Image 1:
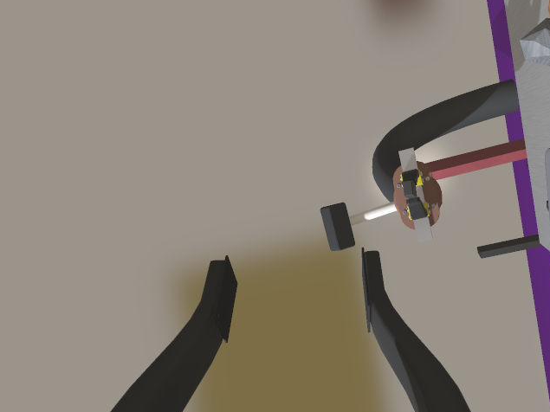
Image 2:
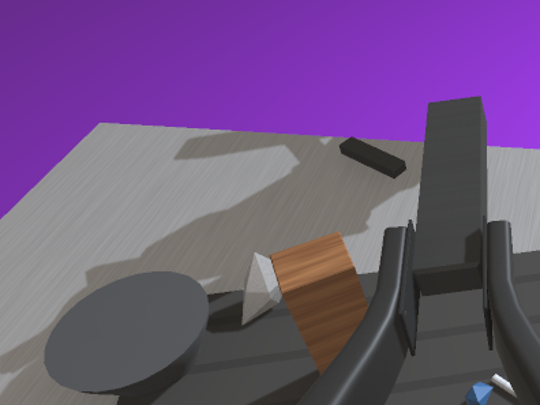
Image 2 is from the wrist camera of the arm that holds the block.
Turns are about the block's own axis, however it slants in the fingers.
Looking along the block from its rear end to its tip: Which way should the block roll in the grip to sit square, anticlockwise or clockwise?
Clockwise

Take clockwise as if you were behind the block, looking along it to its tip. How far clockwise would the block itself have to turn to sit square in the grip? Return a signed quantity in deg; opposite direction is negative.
+6
